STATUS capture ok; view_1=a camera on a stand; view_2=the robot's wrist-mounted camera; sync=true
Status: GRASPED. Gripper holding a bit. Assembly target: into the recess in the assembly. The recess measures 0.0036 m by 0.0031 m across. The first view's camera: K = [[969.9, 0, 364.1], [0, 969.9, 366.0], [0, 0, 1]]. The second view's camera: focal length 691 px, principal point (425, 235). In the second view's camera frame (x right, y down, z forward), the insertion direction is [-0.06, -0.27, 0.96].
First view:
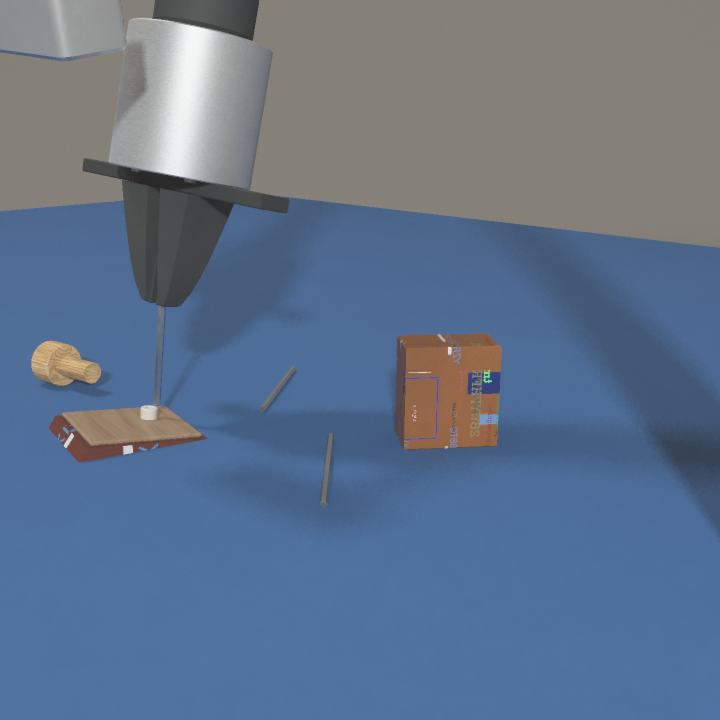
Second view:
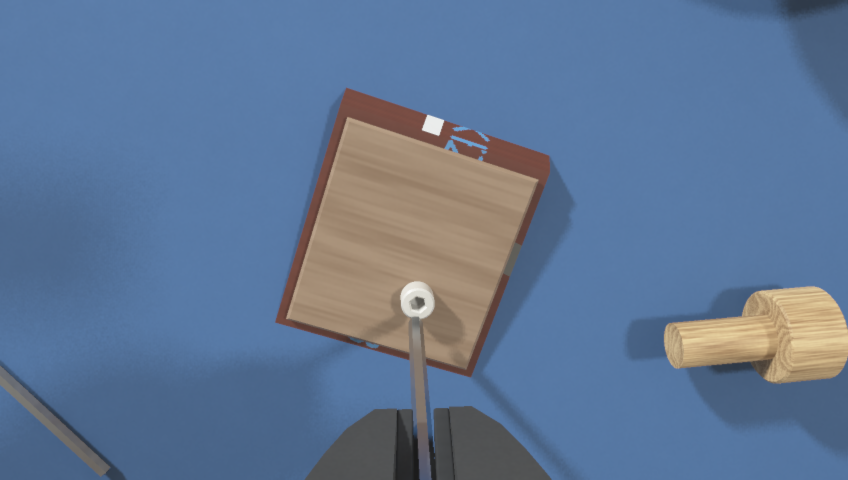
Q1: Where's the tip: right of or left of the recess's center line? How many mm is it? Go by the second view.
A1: Left, 1.0 mm
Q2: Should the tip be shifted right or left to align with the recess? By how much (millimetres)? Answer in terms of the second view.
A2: Right, 1.0 mm
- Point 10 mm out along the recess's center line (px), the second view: (420, 322)
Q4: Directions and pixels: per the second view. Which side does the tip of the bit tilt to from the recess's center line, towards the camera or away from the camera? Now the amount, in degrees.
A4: 0°
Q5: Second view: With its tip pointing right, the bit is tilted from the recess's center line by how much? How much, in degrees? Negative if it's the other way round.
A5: 1
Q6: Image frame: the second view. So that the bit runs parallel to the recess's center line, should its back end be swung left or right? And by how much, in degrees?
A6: Right, 1°
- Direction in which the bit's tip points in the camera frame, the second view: [-0.04, -0.27, 0.96]
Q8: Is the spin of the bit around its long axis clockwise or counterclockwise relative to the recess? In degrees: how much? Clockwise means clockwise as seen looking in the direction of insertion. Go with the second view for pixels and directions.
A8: Counterclockwise, 20°
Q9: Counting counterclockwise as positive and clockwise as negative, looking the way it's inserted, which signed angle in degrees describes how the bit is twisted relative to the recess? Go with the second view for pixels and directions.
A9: 20°
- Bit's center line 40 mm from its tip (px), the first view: (161, 316)
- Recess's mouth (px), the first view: (149, 407)
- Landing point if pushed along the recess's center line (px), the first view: (156, 406)
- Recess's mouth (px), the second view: (418, 304)
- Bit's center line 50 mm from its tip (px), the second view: (423, 451)
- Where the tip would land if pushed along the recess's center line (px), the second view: (415, 320)
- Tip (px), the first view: (156, 404)
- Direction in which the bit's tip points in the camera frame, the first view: [-0.10, 0.97, 0.24]
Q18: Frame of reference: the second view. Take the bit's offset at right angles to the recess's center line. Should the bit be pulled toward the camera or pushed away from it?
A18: pulled
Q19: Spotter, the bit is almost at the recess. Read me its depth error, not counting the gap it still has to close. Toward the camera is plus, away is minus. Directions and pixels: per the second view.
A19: -3.6 mm
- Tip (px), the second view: (415, 322)
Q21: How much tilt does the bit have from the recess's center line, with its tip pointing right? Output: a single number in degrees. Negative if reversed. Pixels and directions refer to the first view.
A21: 0
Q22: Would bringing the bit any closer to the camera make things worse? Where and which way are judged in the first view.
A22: No
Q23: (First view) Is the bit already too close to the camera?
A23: No
